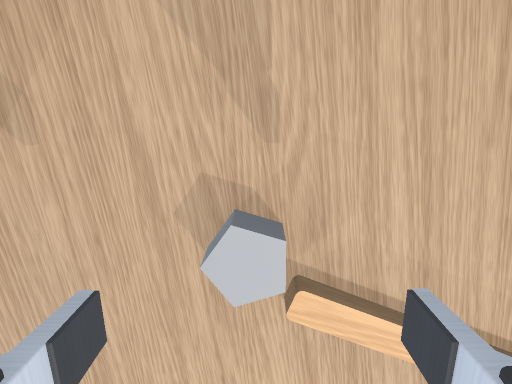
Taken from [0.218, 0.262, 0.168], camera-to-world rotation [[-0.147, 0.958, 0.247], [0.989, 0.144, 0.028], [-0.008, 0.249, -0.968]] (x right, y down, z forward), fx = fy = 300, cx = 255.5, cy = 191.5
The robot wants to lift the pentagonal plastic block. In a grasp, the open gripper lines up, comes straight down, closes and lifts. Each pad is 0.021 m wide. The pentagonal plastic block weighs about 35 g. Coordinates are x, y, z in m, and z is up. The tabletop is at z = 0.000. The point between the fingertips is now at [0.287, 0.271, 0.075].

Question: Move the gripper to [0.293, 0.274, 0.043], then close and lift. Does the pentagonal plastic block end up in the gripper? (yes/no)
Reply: no

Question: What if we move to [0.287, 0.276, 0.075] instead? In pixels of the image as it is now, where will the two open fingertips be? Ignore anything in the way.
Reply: [118, 317] and [417, 316]
